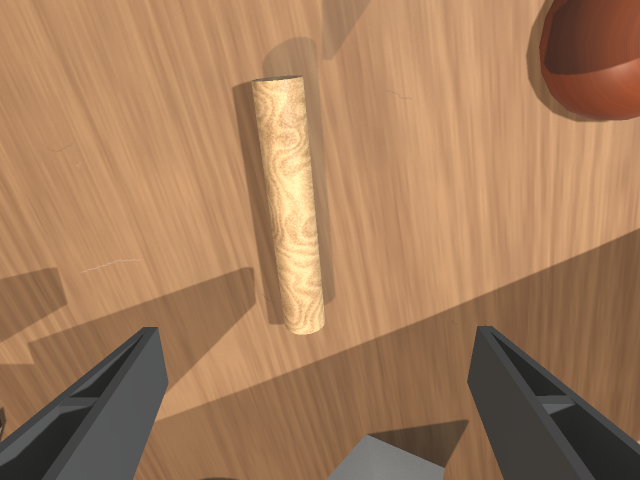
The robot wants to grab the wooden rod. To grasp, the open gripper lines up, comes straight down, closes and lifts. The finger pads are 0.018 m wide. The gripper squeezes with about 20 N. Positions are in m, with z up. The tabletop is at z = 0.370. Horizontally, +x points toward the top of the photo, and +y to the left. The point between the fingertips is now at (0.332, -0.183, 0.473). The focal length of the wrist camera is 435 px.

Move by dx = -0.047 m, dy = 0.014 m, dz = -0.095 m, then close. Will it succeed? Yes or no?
Yes

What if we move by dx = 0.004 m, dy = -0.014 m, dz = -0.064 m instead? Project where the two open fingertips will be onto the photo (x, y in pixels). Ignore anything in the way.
(252, 237) and (456, 237)

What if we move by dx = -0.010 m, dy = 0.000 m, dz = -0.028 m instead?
(196, 321) and (439, 321)

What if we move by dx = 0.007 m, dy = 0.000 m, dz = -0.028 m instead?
(189, 276) and (446, 275)

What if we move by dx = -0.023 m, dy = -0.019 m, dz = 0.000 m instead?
(244, 423) and (527, 421)
